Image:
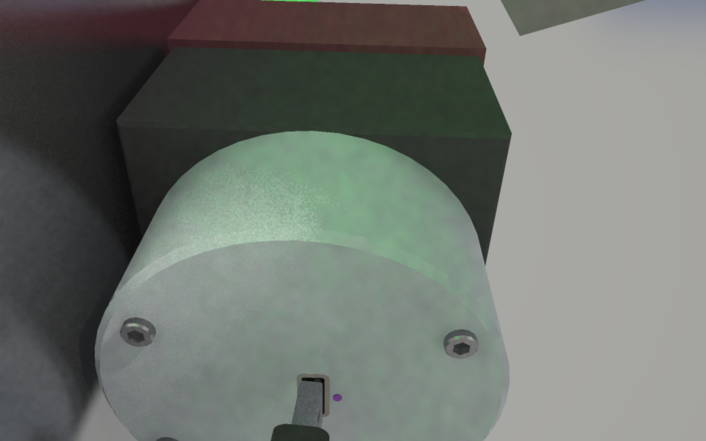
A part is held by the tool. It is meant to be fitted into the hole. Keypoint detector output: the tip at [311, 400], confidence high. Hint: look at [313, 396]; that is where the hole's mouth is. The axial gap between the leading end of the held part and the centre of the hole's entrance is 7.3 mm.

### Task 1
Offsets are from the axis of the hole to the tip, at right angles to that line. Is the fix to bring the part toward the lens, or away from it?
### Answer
Away from the lens, 7.9 mm.

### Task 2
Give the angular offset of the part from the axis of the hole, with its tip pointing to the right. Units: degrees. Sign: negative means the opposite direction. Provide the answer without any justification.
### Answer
+4

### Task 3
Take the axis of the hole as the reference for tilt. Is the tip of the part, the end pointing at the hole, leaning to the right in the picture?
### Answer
Yes
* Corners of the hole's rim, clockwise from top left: [301, 377], [324, 377], [324, 414], [302, 413]
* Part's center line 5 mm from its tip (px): [308, 420]
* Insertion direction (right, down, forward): [0.03, -0.58, 0.82]
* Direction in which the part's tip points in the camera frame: [0.10, -0.56, 0.82]
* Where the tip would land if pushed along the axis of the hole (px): [314, 372]
